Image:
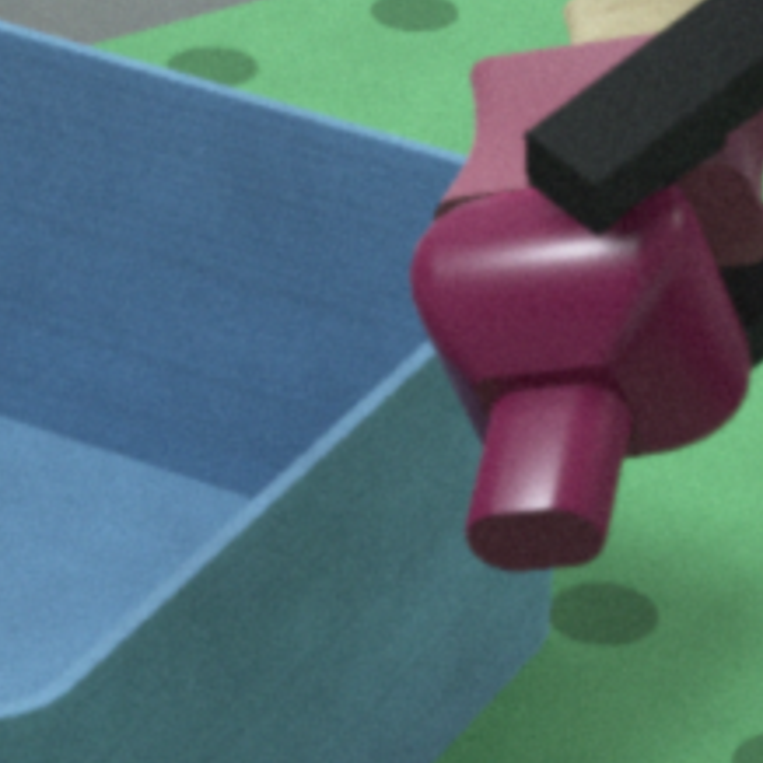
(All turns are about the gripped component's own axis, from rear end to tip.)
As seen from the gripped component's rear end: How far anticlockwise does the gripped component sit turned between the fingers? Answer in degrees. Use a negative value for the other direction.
-18
